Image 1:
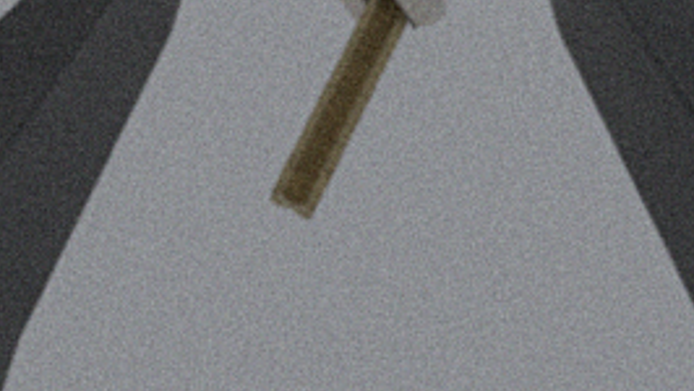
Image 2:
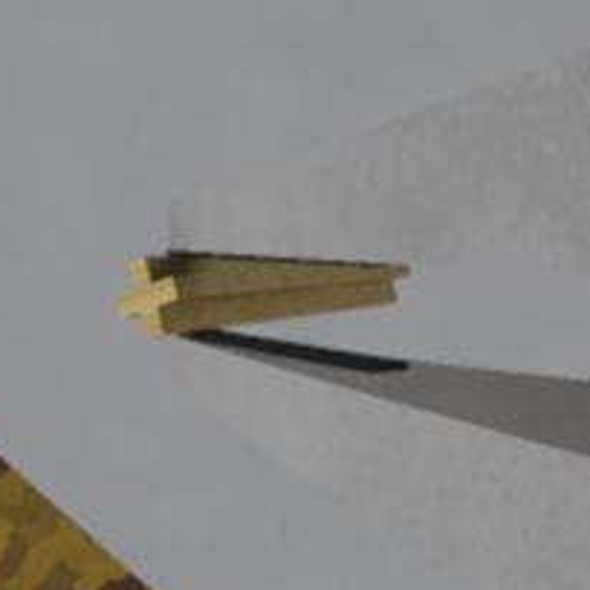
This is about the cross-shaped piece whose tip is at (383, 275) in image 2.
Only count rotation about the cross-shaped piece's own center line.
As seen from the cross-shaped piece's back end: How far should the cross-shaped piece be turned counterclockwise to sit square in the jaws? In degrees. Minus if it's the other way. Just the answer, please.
-17
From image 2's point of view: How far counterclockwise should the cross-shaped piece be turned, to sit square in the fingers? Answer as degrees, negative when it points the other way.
-17
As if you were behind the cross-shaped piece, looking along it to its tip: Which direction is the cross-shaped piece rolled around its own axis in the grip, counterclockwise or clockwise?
counterclockwise
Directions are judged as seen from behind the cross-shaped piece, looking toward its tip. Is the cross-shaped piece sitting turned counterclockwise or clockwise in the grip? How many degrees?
17° counterclockwise
